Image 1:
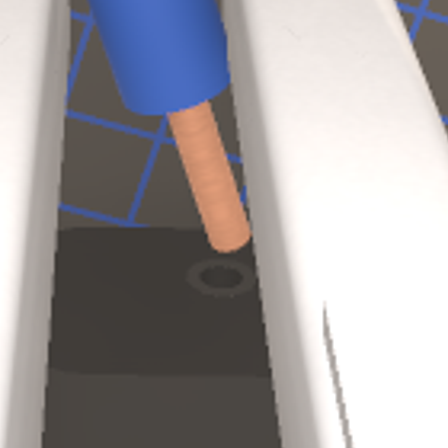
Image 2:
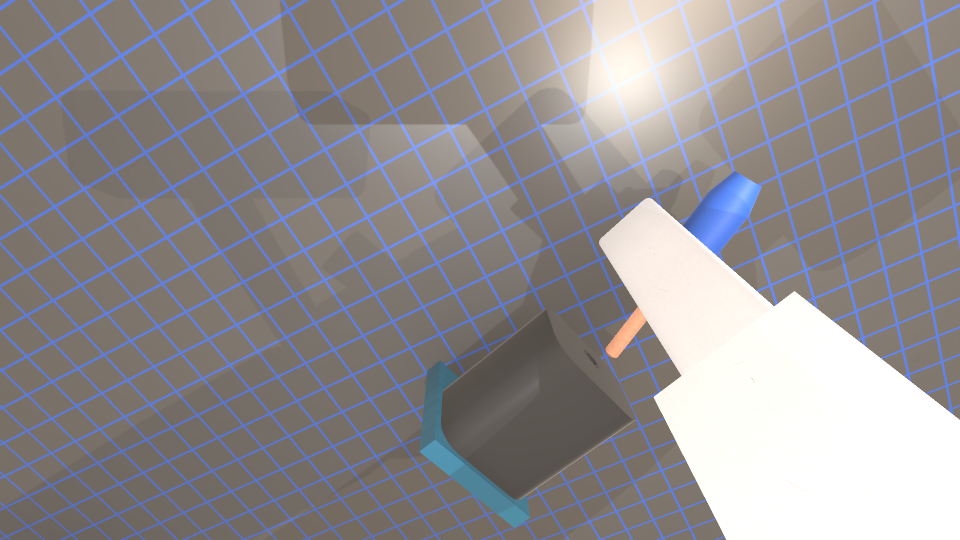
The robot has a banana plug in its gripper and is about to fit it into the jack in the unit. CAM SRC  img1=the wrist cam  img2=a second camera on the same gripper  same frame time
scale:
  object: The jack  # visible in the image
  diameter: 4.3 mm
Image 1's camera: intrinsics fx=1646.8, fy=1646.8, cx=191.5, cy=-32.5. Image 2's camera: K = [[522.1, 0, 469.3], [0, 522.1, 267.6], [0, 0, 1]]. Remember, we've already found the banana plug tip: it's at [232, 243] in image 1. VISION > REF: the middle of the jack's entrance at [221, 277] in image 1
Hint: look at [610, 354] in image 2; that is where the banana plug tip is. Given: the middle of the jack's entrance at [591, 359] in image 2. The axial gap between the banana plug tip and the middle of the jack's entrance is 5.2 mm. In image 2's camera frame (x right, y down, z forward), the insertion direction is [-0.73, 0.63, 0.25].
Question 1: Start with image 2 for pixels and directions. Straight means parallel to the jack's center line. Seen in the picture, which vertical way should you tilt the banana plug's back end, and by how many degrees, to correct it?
Down, 14°
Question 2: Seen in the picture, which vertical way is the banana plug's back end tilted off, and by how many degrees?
Up, 14°
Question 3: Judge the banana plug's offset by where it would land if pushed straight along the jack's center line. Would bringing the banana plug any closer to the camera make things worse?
Yes
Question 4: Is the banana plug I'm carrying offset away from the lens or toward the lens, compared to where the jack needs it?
It's offset toward the lens.
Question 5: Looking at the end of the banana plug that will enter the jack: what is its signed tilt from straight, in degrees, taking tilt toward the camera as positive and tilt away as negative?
-13°
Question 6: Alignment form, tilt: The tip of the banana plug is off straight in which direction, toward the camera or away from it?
The tip is off straight by 13° away from the camera.
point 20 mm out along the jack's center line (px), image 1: [231, 90]
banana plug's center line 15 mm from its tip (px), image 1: [188, 110]
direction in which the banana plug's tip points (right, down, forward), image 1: [0.28, 0.88, 0.39]
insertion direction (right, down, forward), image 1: [-0.04, 0.94, 0.35]
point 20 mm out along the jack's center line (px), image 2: [649, 316]
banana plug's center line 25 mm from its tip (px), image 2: [665, 283]
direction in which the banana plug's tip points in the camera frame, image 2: [-0.47, 0.80, 0.38]
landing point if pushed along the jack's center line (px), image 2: [595, 365]
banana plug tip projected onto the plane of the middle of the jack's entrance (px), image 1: [229, 291]
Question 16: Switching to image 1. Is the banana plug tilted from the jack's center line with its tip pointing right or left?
right
